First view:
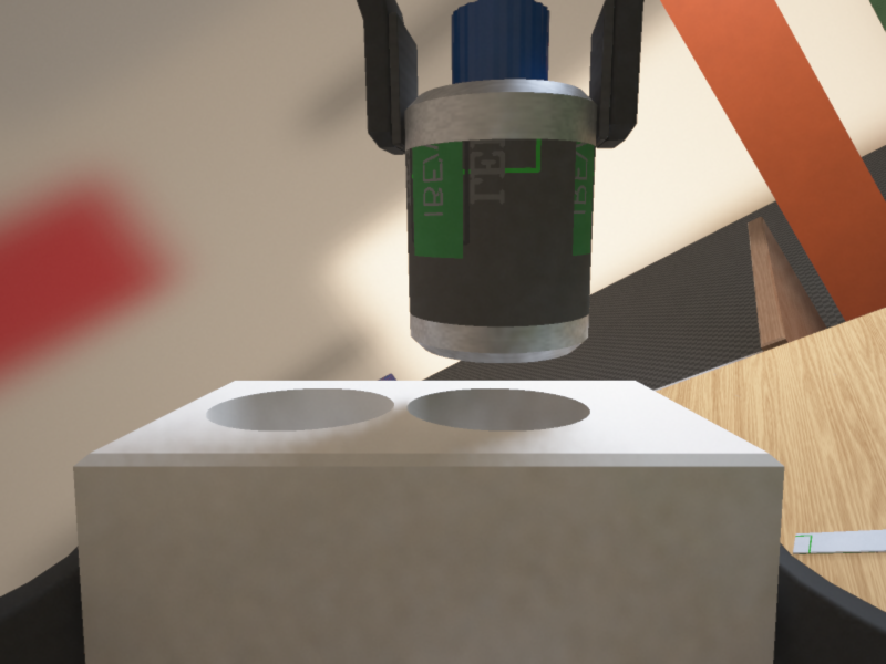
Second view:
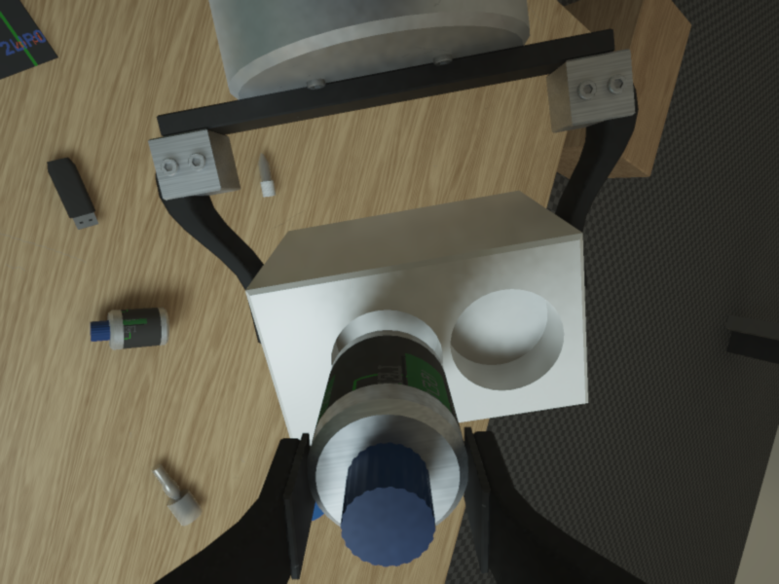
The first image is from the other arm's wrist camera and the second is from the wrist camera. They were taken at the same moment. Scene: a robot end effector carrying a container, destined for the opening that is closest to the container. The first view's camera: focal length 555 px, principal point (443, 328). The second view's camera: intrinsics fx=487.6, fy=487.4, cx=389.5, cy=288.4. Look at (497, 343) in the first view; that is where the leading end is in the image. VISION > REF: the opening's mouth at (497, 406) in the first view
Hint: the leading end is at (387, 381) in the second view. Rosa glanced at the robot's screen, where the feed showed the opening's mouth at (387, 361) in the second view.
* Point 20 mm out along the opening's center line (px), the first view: (498, 291)
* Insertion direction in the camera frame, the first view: [0.00, 1.00, 0.09]
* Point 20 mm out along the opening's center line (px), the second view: (387, 402)
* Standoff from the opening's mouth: 11.0 mm
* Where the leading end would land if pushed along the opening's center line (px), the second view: (387, 360)
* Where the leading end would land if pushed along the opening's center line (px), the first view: (497, 406)

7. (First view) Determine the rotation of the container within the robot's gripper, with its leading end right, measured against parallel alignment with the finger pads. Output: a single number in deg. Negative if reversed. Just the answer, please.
0

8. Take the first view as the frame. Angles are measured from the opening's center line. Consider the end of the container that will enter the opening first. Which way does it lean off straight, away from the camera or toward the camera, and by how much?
Away from the camera, 6°
